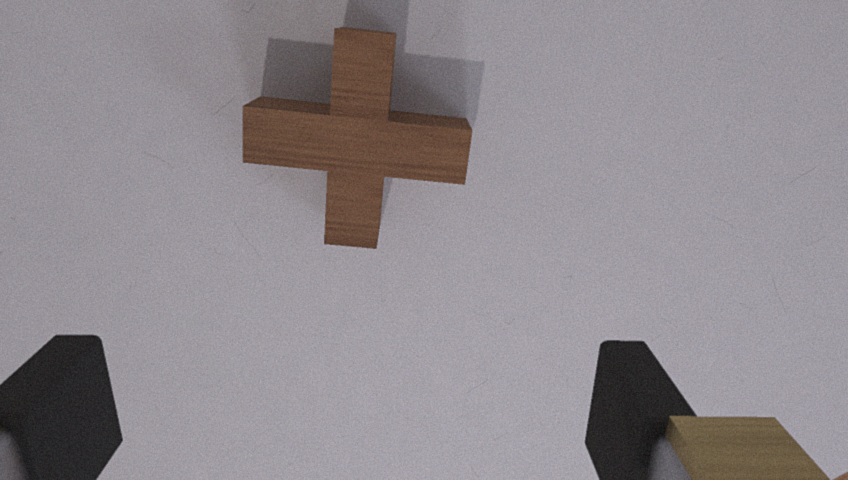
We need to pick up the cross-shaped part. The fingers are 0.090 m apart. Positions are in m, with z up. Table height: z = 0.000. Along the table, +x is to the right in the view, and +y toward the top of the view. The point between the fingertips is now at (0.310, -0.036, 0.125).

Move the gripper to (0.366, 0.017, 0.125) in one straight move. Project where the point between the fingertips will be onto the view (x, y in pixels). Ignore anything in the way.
(697, 108)

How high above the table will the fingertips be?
0.125 m

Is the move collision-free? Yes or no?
Yes

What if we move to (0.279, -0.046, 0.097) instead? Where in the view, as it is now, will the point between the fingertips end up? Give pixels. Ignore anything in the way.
(239, 360)

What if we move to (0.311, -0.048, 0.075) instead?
(378, 319)

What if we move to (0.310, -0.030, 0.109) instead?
(360, 323)

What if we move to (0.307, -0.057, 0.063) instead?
(367, 324)

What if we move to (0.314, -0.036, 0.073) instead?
(390, 276)

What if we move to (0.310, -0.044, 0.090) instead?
(369, 334)

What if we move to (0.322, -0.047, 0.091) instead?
(416, 347)

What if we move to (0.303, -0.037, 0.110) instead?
(332, 356)
